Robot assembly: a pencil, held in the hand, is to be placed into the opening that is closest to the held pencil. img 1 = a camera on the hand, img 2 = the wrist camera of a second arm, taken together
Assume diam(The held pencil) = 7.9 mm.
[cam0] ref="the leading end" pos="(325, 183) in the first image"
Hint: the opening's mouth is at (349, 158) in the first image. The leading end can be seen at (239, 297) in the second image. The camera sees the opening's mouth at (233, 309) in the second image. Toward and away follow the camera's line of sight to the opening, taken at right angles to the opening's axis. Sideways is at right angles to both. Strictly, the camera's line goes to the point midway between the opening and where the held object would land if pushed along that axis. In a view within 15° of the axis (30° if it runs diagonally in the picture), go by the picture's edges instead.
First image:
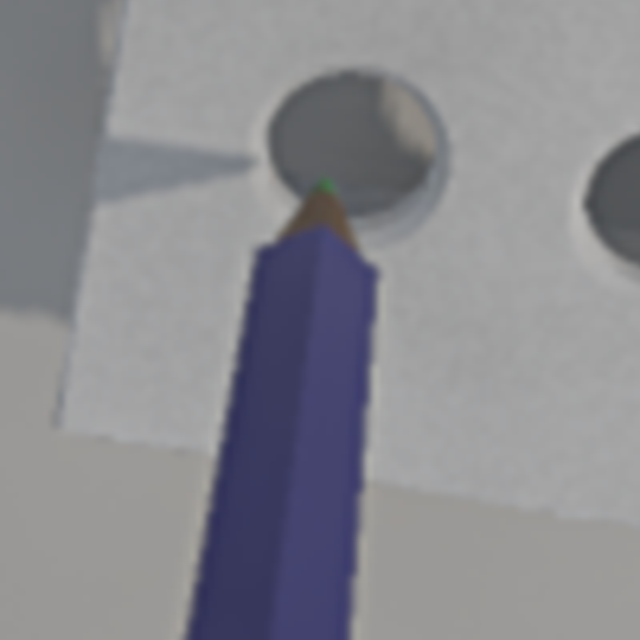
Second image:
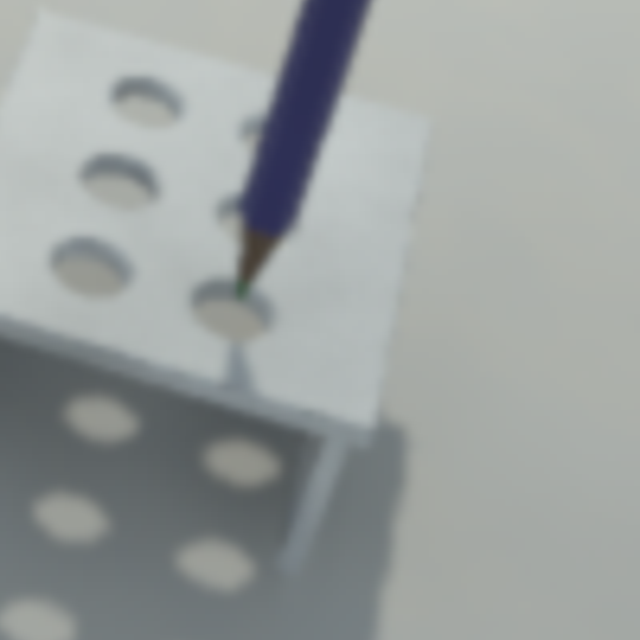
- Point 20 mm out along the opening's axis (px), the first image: (330, 305)
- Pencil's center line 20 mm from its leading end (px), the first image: (305, 336)
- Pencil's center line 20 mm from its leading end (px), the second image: (276, 186)
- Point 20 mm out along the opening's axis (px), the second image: (268, 200)
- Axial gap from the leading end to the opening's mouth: 3 mm
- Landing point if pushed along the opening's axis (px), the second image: (233, 316)
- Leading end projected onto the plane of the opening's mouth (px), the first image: (328, 160)
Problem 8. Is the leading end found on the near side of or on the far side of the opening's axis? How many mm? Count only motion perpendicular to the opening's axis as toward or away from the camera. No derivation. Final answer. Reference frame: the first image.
0 mm
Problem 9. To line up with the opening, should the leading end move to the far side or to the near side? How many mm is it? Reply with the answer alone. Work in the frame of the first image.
0 mm
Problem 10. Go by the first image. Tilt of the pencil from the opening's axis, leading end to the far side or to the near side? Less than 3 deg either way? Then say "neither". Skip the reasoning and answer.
neither
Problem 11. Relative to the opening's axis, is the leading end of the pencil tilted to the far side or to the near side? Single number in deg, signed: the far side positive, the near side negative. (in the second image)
0
